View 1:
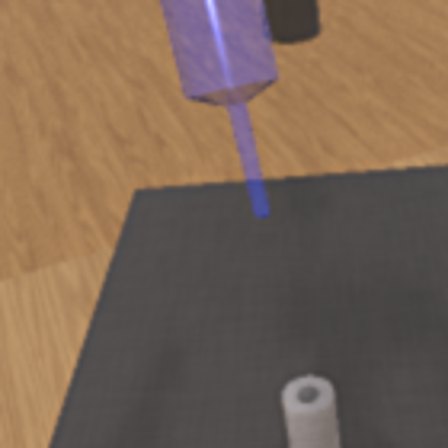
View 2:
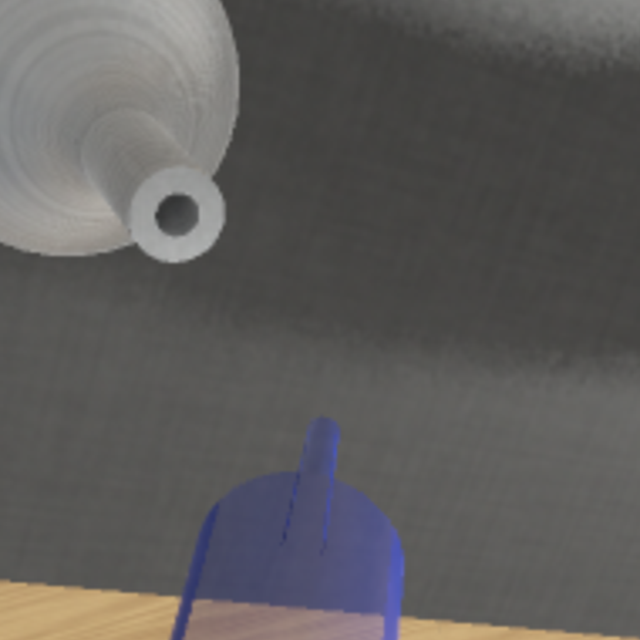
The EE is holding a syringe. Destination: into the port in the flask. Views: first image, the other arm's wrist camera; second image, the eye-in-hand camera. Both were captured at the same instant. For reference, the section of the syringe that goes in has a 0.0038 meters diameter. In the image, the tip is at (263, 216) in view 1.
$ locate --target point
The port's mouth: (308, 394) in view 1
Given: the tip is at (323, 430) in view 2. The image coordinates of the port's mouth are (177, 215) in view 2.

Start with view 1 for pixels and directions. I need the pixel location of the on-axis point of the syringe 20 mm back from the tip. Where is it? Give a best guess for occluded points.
(238, 111)
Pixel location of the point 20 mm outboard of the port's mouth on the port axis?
(298, 326)
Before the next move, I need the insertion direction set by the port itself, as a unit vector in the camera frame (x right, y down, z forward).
[0.08, 0.81, 0.58]
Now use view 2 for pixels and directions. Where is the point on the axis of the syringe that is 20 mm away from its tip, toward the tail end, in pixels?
(304, 537)
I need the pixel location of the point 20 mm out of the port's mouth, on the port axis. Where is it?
(231, 280)
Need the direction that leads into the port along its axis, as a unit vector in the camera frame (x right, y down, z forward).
[-0.43, -0.54, 0.72]
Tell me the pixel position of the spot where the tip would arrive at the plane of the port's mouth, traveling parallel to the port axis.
(176, 246)
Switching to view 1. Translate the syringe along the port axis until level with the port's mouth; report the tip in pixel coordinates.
(291, 398)
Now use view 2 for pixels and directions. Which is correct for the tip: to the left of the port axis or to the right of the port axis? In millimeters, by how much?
0.6 mm left
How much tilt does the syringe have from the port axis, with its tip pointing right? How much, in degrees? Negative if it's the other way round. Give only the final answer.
26
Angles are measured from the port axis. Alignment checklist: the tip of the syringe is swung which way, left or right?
right
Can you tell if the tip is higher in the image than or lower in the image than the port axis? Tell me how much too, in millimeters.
3.8 mm lower
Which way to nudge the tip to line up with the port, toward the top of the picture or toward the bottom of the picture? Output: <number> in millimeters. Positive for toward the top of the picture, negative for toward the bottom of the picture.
3.8
